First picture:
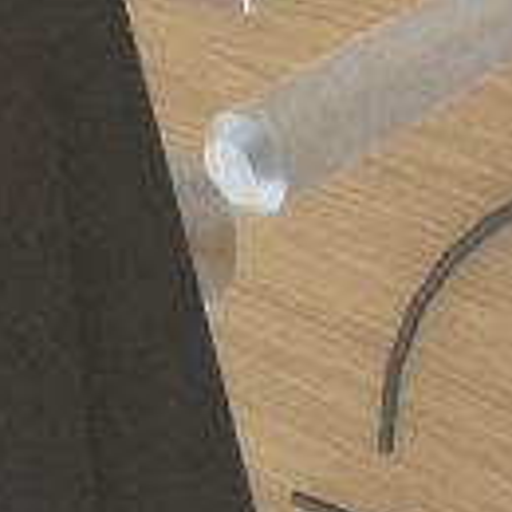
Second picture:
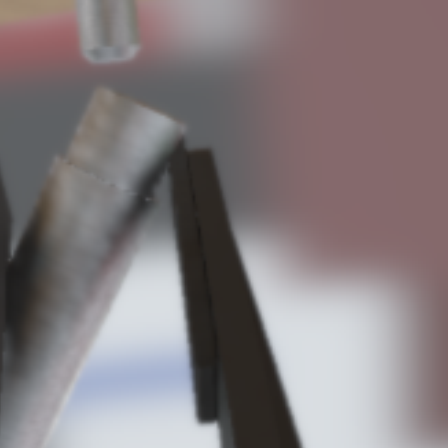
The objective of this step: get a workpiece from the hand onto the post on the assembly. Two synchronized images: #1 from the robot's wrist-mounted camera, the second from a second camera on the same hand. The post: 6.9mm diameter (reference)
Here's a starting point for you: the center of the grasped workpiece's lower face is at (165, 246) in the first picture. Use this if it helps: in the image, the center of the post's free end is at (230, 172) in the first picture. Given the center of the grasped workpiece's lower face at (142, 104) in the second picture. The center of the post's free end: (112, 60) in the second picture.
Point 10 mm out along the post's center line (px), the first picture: (107, 245)
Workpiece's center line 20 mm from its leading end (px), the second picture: (69, 264)
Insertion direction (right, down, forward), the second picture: [-0.11, -0.99, -0.10]
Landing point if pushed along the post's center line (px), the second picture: (137, 57)
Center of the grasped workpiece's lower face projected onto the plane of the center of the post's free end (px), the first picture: (228, 208)
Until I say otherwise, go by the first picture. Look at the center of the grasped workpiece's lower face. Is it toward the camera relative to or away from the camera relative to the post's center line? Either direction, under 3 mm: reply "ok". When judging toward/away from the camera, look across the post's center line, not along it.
ok
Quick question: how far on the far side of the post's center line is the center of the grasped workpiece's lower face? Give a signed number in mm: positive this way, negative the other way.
2.2
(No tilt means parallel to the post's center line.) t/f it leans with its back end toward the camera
true
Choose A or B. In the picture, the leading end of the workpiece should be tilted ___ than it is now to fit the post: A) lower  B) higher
B
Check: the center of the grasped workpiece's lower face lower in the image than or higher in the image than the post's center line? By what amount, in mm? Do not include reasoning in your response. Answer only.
1.8 mm lower
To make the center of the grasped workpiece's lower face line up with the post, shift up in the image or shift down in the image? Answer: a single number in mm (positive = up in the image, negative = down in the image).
1.8
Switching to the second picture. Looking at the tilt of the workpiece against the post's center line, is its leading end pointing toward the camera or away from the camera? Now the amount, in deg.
2° toward
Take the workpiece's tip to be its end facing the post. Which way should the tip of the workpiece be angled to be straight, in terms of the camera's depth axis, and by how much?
Away from the camera, 2°
